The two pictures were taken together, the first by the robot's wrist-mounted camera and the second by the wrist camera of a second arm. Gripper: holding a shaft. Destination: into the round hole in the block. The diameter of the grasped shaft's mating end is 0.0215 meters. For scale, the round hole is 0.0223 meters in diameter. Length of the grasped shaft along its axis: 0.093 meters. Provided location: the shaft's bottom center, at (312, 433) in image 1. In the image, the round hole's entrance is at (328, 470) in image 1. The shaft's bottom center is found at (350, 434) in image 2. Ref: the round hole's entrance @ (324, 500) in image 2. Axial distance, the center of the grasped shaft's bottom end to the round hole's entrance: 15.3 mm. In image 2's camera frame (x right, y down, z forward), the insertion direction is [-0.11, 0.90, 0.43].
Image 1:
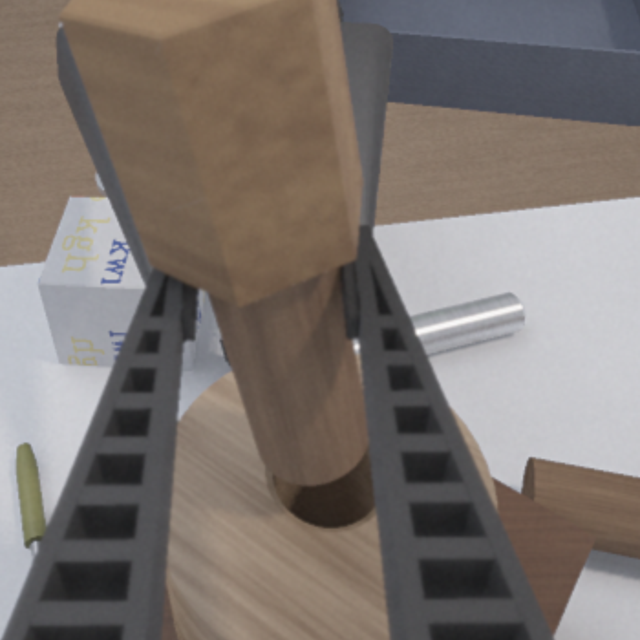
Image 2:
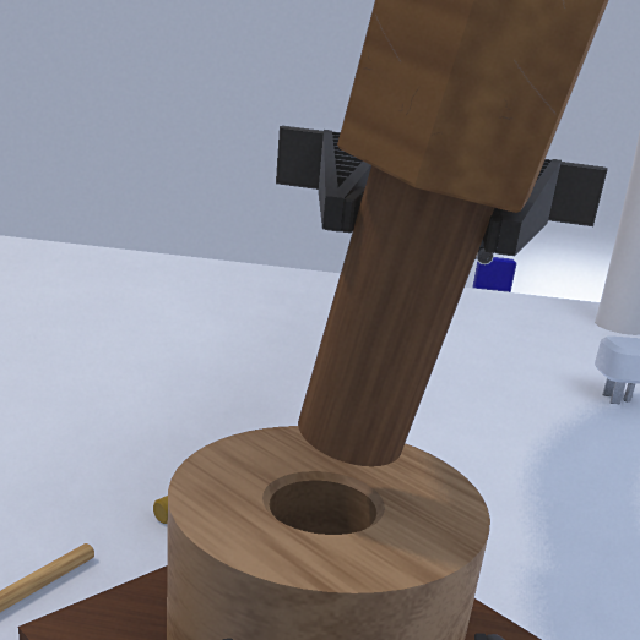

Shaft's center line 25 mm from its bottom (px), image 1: (289, 343)
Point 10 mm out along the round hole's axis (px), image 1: (330, 442)
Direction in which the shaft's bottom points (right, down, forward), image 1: [0.19, 0.80, 0.57]
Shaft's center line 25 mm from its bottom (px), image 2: (388, 321)
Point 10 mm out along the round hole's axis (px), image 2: (328, 457)
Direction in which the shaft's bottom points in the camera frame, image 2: [-0.27, 0.83, 0.49]
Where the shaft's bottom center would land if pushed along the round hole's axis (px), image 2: (342, 500)
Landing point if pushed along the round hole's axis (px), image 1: (310, 476)
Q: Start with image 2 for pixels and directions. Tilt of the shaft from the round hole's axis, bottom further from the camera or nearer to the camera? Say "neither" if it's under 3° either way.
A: Further
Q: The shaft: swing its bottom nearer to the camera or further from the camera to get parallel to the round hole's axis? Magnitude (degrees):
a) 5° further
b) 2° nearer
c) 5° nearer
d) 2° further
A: c
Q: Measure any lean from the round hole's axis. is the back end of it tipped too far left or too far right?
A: right
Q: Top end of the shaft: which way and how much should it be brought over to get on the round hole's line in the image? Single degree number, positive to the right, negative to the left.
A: -10°
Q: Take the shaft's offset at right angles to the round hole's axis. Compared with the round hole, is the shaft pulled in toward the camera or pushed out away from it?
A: Pushed out
